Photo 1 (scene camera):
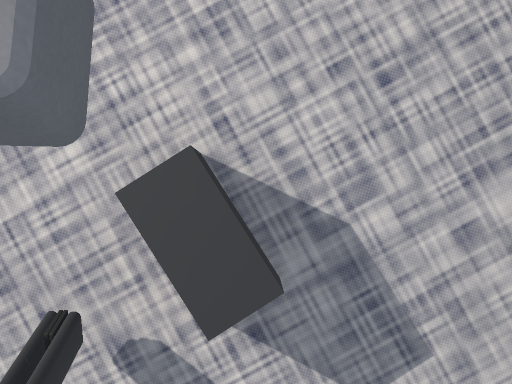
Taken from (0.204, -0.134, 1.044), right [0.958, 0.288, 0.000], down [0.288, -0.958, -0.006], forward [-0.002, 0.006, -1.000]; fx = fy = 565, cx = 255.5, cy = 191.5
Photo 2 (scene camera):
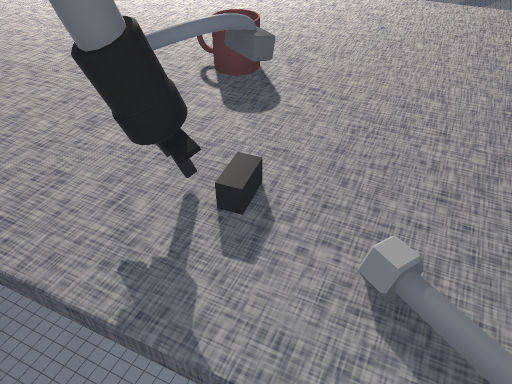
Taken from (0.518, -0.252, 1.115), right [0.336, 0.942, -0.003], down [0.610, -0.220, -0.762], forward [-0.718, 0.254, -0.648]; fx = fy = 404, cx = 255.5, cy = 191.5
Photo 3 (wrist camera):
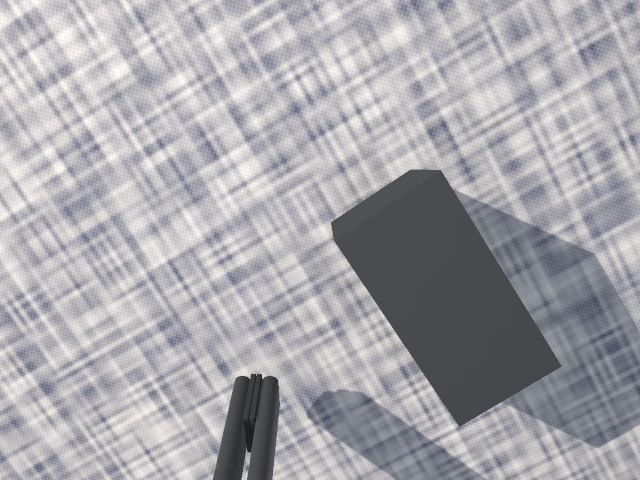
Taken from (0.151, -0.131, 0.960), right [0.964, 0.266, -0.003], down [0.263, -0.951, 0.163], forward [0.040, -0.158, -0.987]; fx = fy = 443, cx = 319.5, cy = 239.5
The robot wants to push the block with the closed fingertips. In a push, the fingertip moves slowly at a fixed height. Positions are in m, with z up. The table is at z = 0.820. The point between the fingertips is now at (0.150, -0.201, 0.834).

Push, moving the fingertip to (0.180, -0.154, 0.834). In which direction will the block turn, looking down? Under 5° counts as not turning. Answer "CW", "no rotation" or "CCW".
CW

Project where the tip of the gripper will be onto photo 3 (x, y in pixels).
(396, 270)

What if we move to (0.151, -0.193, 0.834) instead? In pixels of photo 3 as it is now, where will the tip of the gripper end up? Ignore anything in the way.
(267, 367)

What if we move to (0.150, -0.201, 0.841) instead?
(254, 403)

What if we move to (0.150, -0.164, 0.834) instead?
(289, 275)

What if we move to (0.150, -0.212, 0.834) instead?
(249, 421)
